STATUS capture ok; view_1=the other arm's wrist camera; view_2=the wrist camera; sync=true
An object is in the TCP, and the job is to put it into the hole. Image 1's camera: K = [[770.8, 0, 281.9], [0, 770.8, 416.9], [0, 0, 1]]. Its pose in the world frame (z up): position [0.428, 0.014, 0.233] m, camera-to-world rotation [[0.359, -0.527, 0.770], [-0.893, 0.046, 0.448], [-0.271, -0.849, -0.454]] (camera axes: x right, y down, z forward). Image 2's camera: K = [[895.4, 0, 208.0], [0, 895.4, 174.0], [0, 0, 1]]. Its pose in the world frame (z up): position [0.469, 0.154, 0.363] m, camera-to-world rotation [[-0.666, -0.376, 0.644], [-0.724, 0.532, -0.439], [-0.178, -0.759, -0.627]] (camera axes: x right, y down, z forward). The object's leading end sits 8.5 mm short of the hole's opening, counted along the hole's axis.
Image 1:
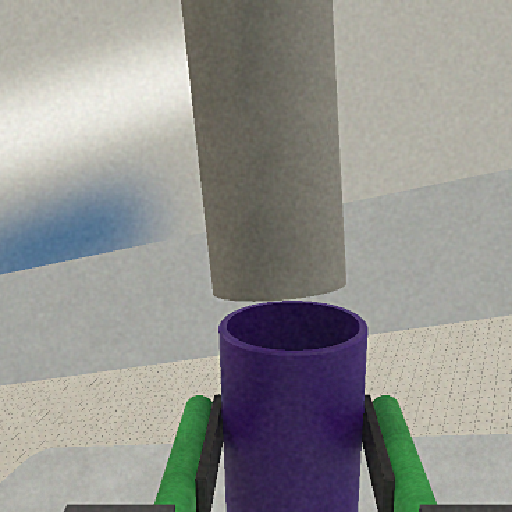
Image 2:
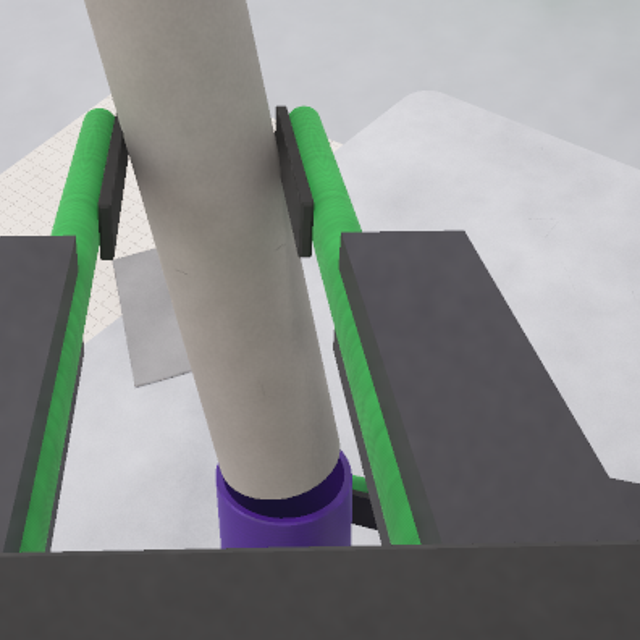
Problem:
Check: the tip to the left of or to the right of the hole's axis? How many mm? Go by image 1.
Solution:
left, 2.9 mm
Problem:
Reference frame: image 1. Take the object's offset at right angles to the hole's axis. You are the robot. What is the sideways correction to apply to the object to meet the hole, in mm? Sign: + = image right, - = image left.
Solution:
+2.9 mm
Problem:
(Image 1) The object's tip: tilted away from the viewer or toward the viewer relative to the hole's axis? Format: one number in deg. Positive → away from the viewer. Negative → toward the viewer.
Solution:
-8
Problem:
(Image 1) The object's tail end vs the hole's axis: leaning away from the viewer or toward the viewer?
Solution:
away
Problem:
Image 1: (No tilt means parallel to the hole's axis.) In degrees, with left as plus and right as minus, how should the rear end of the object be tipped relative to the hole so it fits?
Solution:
-5°
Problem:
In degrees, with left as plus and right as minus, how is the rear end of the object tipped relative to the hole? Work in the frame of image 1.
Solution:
+5°
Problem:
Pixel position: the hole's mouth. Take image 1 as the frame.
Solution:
(293, 324)
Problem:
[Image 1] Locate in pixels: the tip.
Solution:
(279, 287)
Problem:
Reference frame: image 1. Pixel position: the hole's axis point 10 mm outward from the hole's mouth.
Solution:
(293, 279)
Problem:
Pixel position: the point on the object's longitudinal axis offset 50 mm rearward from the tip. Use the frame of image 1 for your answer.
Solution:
(258, 22)
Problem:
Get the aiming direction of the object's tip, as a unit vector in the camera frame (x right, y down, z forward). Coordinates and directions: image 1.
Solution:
[0.08, 0.94, 0.34]
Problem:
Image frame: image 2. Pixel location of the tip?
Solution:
(279, 452)
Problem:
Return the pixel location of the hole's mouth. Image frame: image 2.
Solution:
(283, 471)
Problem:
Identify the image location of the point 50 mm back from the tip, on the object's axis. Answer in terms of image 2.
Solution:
(233, 270)
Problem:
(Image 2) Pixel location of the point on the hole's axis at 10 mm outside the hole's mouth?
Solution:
(282, 438)
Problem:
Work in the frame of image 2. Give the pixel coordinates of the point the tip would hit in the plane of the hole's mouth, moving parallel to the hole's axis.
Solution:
(280, 480)
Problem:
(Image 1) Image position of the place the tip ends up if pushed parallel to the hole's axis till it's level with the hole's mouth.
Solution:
(279, 325)
